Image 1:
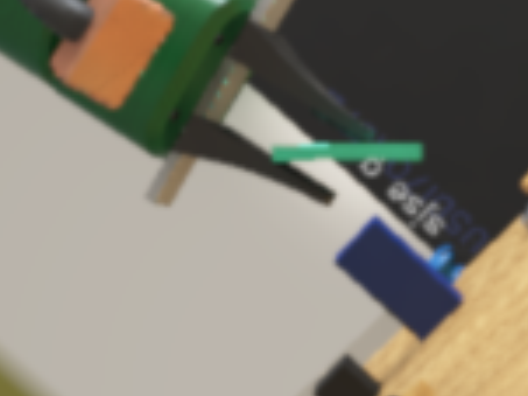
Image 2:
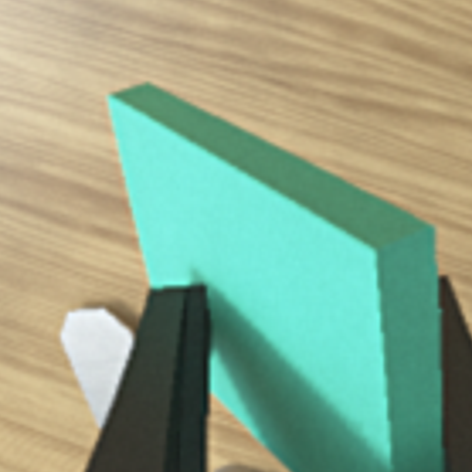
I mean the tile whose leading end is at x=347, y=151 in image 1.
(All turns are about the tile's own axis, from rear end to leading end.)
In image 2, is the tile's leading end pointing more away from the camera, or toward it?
toward
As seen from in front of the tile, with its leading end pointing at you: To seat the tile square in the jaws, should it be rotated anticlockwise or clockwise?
clockwise
